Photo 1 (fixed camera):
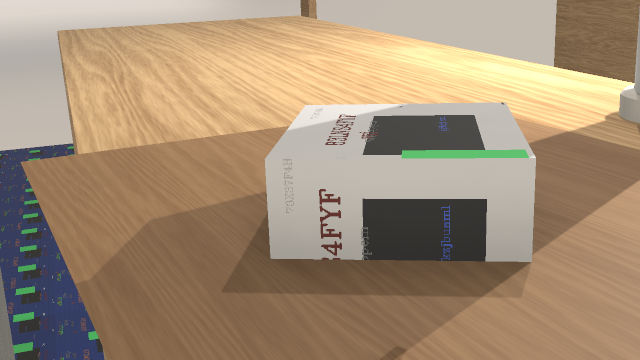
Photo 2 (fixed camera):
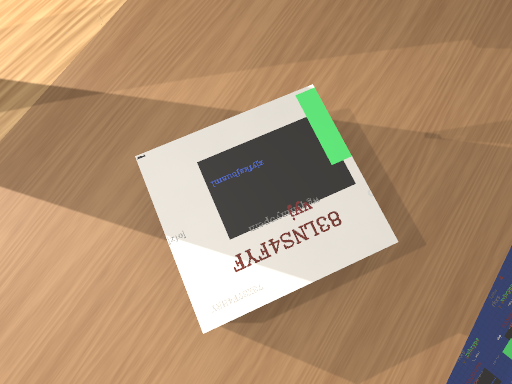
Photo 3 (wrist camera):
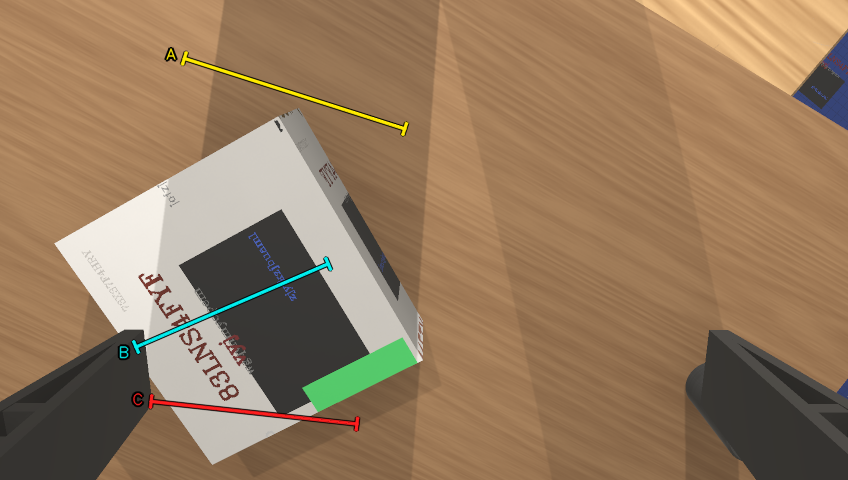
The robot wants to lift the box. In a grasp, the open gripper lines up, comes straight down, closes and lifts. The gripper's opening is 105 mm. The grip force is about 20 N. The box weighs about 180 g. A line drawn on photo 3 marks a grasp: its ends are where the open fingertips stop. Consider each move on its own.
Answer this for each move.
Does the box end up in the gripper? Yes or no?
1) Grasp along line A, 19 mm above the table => No
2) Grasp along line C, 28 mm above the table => No
